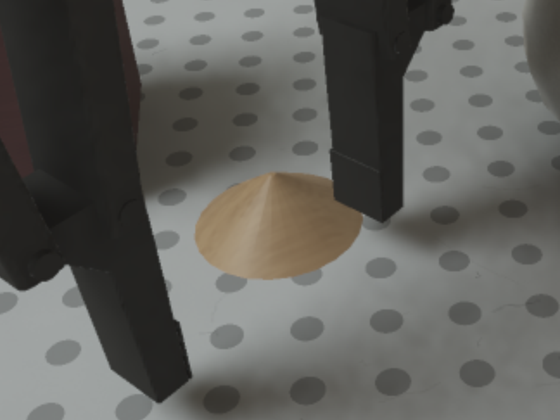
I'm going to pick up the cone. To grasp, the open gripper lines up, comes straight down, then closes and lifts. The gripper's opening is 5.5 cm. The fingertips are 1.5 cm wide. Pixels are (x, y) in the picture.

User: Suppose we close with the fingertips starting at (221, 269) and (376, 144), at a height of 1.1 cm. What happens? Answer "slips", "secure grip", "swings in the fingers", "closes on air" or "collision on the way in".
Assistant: slips
